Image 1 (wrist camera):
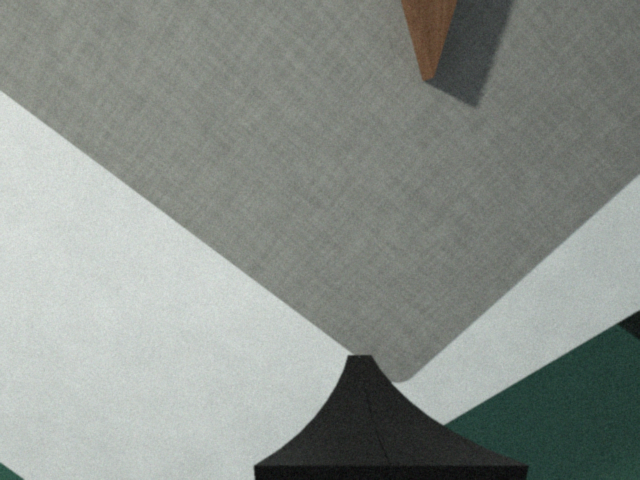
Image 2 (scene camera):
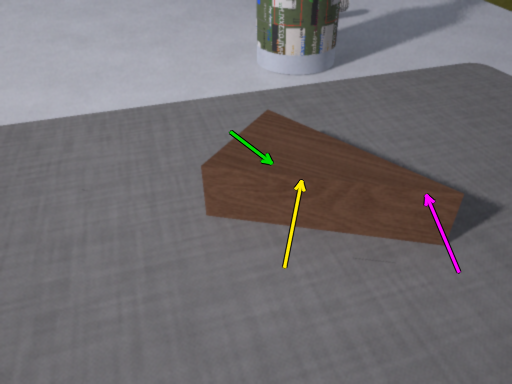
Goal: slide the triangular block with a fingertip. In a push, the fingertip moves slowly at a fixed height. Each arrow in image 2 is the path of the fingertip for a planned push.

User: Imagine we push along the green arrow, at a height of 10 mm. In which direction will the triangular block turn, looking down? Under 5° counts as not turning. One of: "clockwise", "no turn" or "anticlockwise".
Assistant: no turn
